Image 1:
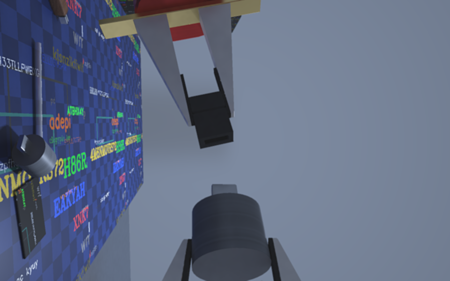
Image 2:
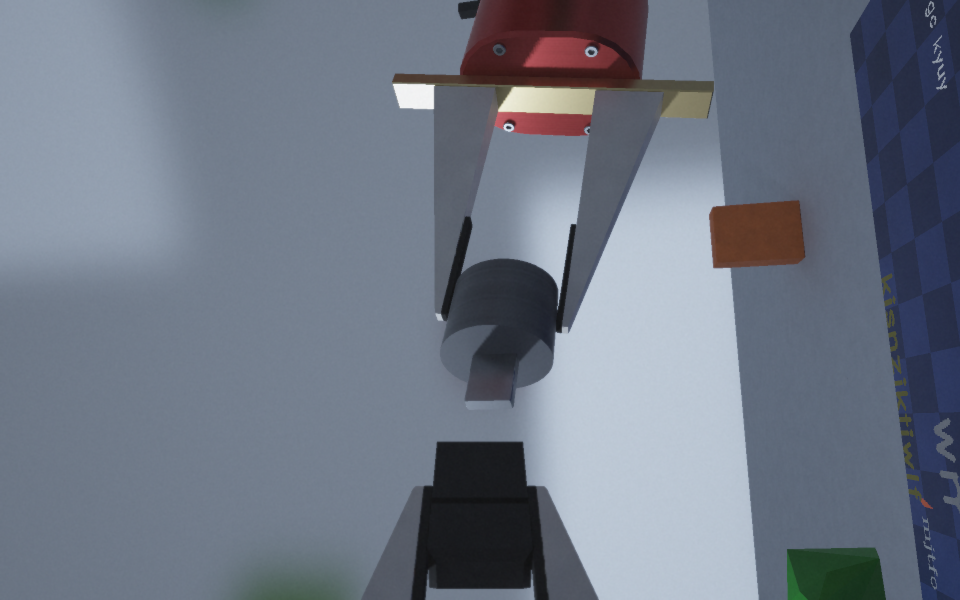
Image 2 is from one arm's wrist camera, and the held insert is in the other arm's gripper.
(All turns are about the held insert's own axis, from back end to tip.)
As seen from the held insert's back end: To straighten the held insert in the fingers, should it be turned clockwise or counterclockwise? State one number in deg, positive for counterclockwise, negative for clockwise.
8

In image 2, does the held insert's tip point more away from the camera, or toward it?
Toward
